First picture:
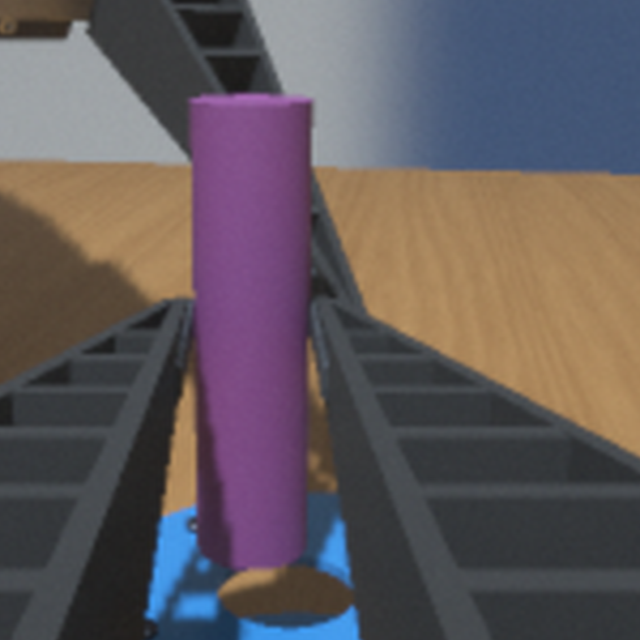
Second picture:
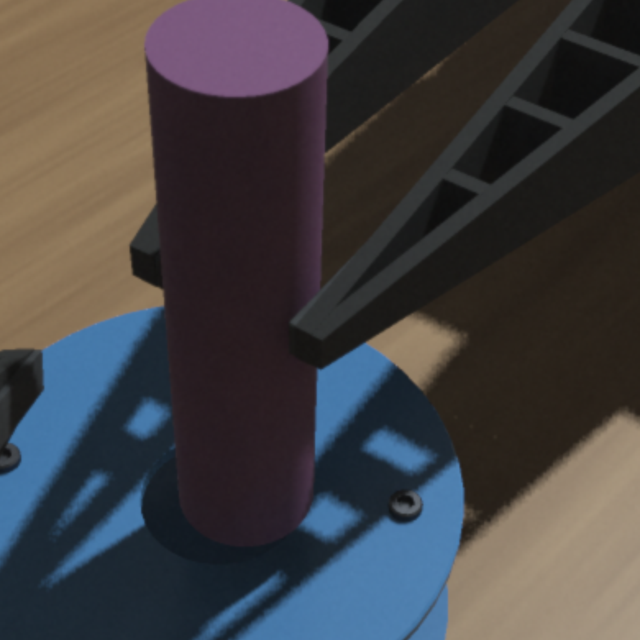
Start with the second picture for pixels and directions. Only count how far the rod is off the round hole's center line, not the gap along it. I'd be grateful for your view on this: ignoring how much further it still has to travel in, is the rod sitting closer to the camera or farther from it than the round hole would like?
closer
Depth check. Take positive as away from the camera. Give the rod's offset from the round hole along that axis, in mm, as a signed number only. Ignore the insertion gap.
-4.7
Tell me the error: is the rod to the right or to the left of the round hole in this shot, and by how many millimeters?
To the right, 3.2 millimeters
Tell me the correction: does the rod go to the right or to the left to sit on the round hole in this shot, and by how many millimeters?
To the left, 3.2 millimeters
